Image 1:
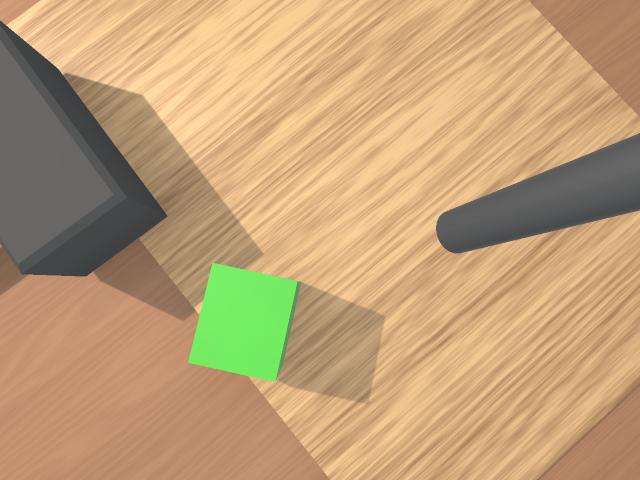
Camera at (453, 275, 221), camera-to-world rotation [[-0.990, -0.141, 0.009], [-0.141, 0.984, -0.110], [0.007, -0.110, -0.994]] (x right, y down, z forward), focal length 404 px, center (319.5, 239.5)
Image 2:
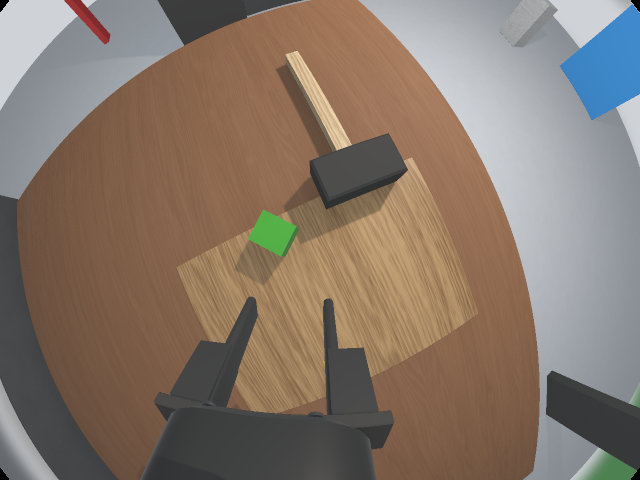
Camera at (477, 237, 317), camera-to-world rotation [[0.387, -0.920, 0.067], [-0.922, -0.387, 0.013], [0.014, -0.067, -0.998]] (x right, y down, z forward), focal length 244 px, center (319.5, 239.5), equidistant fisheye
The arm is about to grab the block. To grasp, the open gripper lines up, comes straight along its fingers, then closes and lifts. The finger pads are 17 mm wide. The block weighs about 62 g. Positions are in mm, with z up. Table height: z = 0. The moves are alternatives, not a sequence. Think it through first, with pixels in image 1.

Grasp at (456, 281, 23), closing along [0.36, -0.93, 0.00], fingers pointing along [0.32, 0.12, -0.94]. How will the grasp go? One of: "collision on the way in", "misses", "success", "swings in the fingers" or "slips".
Open fingertips: (297, 253) and (317, 340)
Their height above the table: 23 mm
Way in: clear.
The fingers overlap it by 15 mm from their tips.
They meet a corner or a slope.
That's too steep for friction to hold.
Answer: slips

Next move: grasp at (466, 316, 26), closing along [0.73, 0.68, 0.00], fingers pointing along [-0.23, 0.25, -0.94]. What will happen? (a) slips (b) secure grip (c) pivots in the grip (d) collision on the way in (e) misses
Open fingertips: (238, 396) and (314, 342)
Their height above the table: 26 mm
Way in: clear.
The fingers overlap it by 18 mm from their tips.
They meet a corner or a slope.
That's too steep for friction to hold.
Answer: a
